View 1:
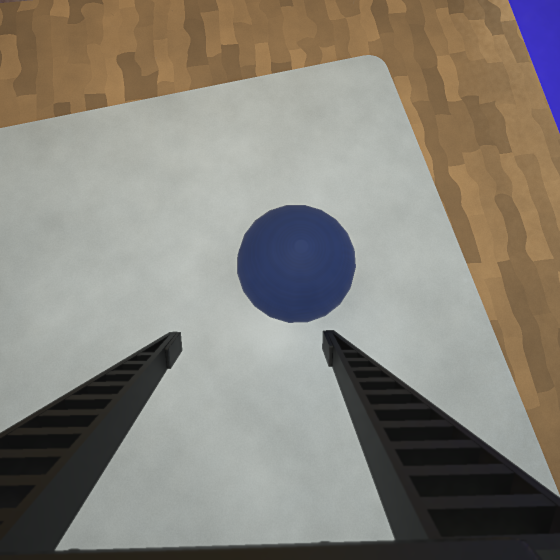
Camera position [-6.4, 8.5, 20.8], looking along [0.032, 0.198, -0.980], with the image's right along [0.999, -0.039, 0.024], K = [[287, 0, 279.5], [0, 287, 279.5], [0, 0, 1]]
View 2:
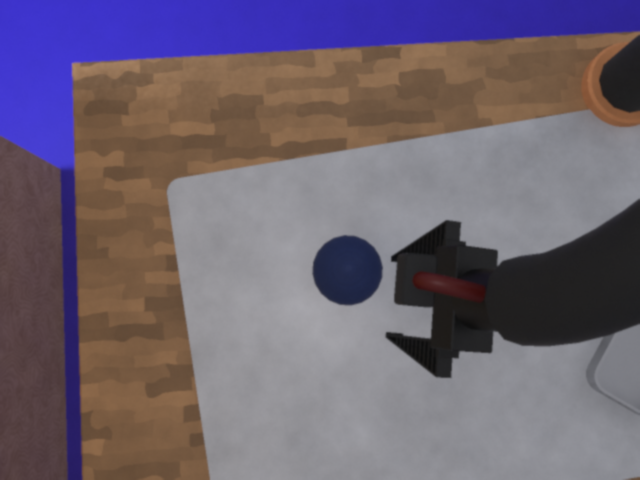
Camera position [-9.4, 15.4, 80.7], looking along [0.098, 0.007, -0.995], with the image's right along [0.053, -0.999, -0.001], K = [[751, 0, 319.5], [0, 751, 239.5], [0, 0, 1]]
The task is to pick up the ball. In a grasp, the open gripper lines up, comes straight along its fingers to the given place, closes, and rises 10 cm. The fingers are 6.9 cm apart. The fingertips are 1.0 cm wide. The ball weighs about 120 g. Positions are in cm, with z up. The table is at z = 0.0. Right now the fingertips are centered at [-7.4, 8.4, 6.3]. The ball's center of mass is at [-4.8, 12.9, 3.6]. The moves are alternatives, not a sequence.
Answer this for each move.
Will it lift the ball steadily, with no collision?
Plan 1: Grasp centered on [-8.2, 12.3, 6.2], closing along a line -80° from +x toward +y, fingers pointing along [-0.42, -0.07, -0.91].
No.
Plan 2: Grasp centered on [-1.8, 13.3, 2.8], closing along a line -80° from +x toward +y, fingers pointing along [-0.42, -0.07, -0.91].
No.
